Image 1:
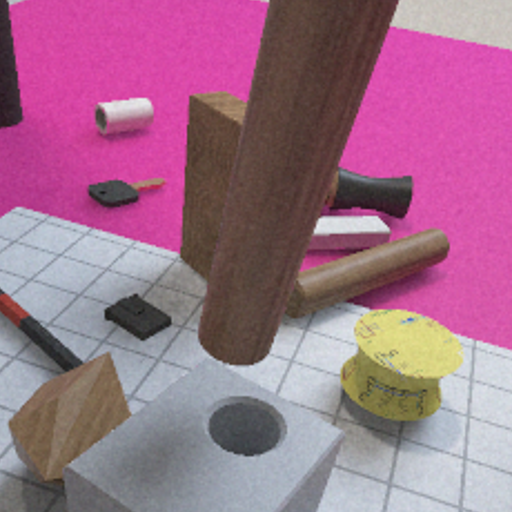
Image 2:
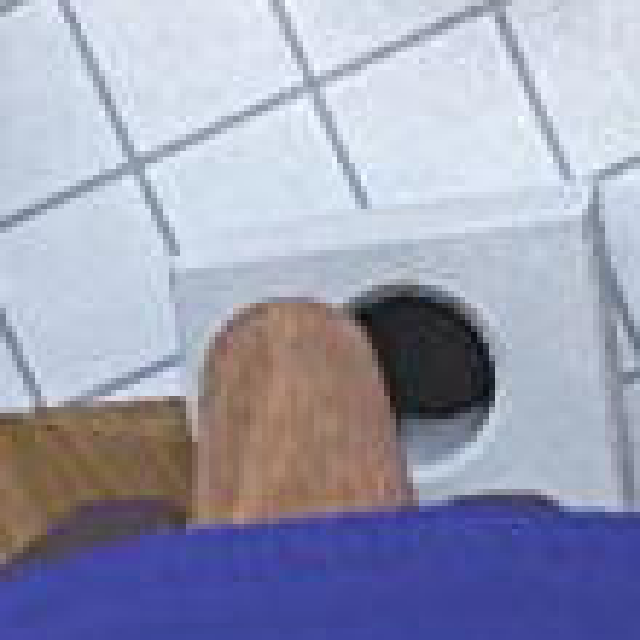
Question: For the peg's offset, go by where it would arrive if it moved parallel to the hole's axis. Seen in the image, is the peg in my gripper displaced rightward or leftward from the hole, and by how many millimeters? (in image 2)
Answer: Leftward, 10.4 mm

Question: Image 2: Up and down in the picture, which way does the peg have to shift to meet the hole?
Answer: Down

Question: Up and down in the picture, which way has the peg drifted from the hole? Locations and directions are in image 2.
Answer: Up

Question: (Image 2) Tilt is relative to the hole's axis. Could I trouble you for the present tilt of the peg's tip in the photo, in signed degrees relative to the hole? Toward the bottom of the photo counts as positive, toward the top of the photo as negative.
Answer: -2°

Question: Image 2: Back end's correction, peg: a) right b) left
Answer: b

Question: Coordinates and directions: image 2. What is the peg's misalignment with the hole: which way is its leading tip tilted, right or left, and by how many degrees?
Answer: Left, 9 degrees
